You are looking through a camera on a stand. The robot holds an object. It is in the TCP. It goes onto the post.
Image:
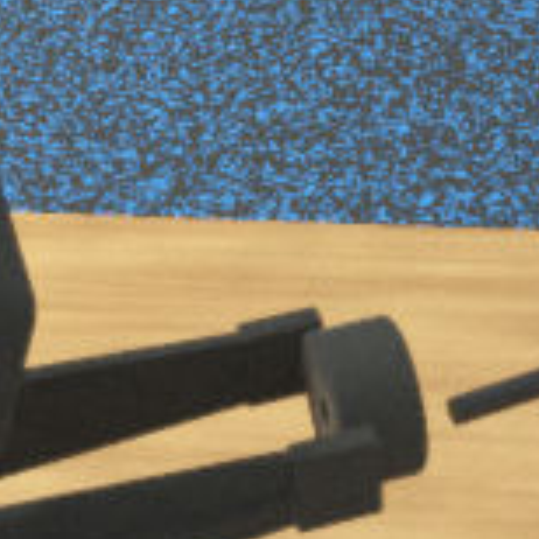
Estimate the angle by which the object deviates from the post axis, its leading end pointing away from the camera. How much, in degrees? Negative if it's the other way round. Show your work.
If it were straight, the object would be seen about 73° from end-on
It's seen about 77° from end-on
Its tail end leans 77 - 73 = 4° away from the camera, so its leading end points toward the camera
Answer: -4
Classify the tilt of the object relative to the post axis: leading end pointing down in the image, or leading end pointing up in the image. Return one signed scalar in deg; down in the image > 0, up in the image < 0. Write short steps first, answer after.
Leading end at [403, 392]
10 mm back along its center line: [356, 404]
If it were straight, that would be at [358, 407]
The difference has a component of 3.5 px up in the image
At about 5.13 px/mm, that's 3.5 / 5.13 = 0.7 mm
Its tail end leans asin(0.7 / 10) = 4° that way, so its leading end points down in the image
Answer: 4
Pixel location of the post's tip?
[452, 412]
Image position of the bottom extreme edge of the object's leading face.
[423, 473]
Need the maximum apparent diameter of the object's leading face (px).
163 px
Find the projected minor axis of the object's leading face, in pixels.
35 px
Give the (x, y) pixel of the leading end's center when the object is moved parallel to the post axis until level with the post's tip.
[444, 379]
